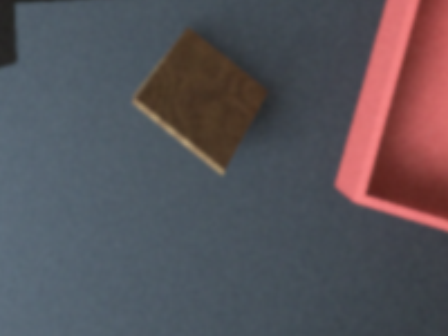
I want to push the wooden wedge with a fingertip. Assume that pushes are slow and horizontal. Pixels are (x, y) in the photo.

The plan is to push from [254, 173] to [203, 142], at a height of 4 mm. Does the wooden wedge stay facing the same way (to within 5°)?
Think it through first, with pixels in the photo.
In the photo, it goes mostly left.
The center of mass is at [194, 105].
The push's line passes below the center of mass.
Pushing left, below the center of mass, turns it clockwise.
Answer: No.
